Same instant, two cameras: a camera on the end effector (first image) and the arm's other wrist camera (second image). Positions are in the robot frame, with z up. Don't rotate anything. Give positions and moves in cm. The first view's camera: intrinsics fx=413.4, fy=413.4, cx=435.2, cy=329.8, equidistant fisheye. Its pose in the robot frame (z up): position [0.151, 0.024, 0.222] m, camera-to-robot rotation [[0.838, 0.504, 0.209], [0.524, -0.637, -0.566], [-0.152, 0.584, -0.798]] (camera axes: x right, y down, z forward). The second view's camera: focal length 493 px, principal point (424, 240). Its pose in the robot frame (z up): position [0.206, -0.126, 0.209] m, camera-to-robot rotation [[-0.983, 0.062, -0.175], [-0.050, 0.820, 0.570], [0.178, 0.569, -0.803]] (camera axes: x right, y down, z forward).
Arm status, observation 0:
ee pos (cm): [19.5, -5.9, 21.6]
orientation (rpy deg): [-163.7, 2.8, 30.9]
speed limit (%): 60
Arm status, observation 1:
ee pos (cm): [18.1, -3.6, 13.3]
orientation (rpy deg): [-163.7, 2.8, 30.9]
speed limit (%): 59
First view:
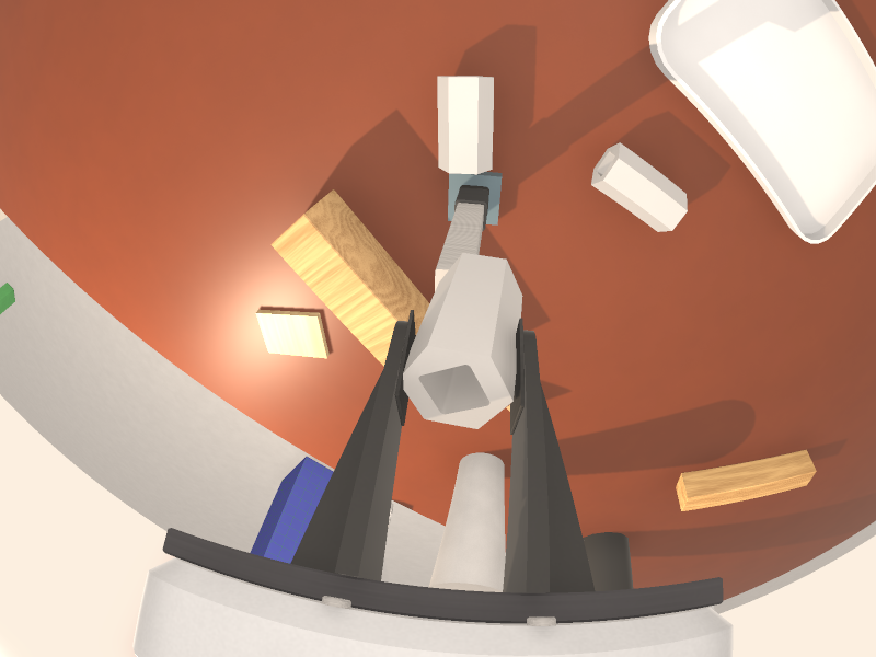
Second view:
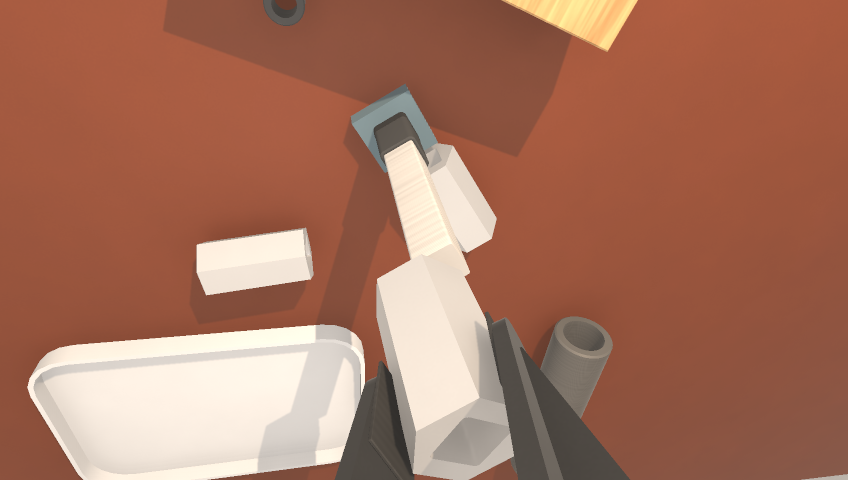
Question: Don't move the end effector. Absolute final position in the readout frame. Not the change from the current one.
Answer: [18.1, -3.6, 13.3]
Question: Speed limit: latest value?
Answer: 59%
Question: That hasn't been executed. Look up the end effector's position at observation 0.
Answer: [19.5, -5.9, 21.6]
